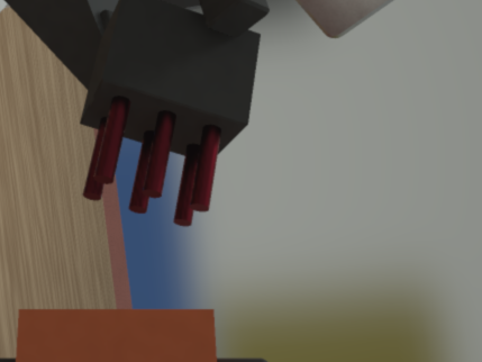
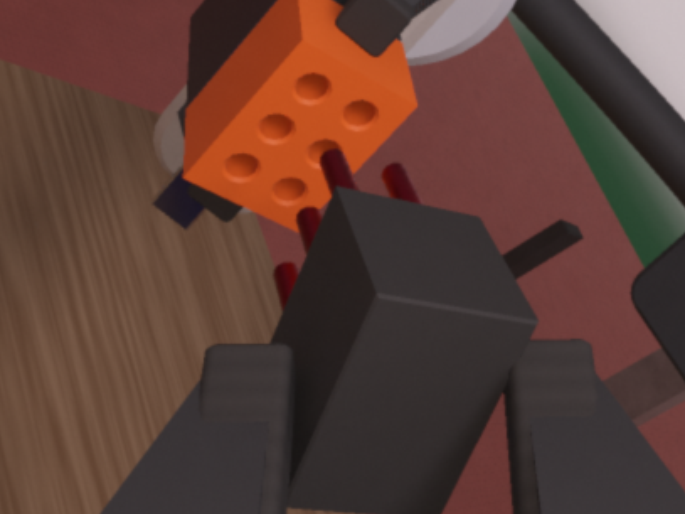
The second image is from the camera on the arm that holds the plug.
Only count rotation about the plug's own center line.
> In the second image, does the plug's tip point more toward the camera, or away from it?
away
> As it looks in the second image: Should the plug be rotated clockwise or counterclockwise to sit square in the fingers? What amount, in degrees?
counterclockwise, 23 deg
